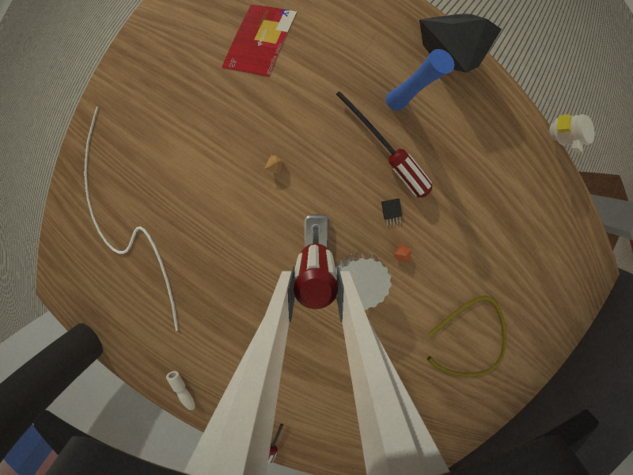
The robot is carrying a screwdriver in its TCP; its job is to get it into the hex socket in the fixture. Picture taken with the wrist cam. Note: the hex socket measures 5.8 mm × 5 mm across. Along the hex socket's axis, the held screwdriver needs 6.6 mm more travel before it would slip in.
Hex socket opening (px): [315, 229]
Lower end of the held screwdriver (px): [315, 231]
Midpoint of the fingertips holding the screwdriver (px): [315, 281]
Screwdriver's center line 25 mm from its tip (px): [315, 237]
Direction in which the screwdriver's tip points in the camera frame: [-0.02, -0.22, 0.98]
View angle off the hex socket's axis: 11.8°
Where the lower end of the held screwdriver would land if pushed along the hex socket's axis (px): [315, 229]
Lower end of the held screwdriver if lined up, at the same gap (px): [315, 231]
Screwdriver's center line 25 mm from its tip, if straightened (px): [315, 237]

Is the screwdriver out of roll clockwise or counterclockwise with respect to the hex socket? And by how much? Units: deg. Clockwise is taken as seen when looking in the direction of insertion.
Can't tell exactly from this view: somewhere between 10.0° clockwise and 37.0° counterclockwise. I'd look again from closer, or from another side.

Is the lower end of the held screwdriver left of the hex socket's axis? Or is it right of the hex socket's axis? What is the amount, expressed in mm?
0 mm
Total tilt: 0.0°
